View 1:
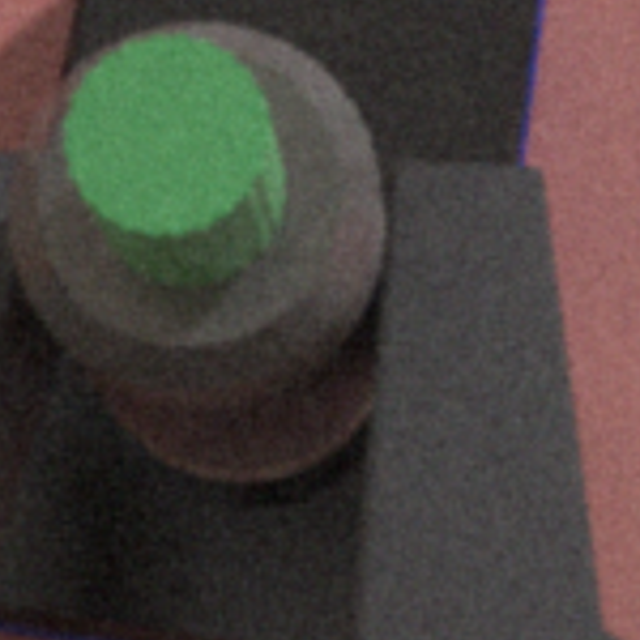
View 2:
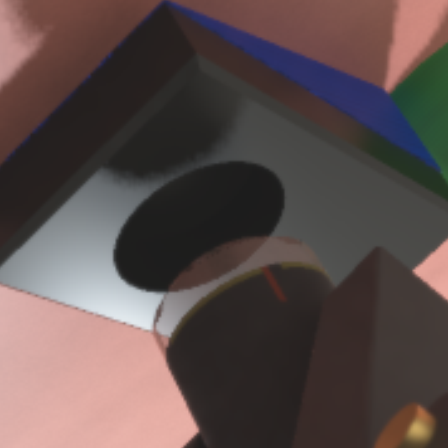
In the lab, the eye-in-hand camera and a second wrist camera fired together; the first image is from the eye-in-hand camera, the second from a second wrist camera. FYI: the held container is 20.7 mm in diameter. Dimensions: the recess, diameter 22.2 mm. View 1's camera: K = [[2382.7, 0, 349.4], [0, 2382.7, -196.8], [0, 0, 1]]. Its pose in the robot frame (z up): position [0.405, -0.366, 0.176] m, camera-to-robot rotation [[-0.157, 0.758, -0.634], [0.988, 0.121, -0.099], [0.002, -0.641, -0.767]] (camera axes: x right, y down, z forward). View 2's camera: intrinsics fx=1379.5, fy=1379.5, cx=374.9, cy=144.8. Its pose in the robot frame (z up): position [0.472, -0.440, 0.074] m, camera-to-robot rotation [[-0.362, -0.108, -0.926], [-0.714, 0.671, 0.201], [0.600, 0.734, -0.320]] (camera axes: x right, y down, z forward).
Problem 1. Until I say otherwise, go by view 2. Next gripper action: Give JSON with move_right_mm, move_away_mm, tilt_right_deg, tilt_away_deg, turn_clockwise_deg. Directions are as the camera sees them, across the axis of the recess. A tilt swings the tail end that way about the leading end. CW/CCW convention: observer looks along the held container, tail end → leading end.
{"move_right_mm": 0.4, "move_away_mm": 0.0, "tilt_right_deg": 0, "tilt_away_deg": 0, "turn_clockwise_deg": 0}

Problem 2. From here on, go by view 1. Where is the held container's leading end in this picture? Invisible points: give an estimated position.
(247, 332)

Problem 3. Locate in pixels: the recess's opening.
(253, 353)

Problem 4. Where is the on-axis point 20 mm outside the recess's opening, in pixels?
(229, 296)

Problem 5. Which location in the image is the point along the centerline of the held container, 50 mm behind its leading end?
(170, 143)

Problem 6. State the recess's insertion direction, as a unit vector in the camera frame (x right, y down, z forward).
[0.04, 0.40, 0.92]

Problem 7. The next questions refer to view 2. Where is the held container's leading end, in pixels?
(230, 286)

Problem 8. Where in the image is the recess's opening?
(201, 229)

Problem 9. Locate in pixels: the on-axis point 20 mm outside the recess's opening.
(273, 356)

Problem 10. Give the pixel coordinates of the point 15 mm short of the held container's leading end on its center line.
(285, 386)

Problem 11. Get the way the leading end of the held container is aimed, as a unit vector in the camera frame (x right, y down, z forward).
[-0.47, -0.68, 0.57]

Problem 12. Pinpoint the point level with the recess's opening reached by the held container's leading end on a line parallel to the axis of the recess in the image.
(198, 230)

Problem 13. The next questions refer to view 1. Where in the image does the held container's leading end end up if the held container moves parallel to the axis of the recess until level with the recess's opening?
(257, 357)
